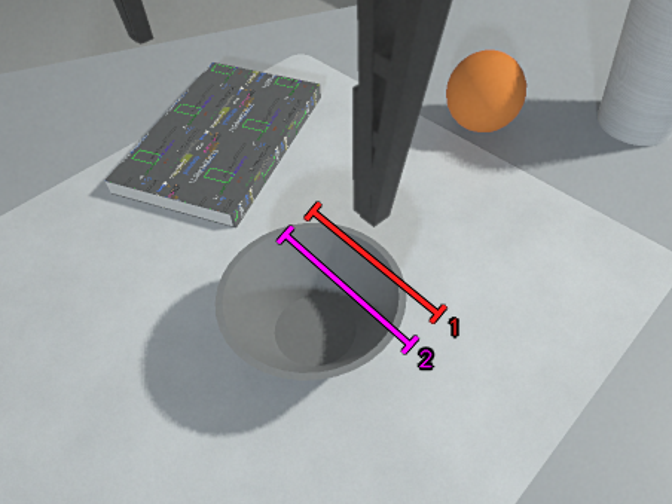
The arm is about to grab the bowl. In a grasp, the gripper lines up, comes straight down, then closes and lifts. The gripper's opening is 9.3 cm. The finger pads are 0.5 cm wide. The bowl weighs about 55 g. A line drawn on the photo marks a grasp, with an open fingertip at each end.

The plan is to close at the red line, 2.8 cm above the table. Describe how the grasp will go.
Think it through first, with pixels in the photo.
Open fingertips: (312, 211) and (438, 314)
Way in: clear.
The fingers overlap it by 0.9 cm from their tips.
They meet a corner or a slope.
That's too steep for friction to hold.
Answer: It slips out as the fingers close.
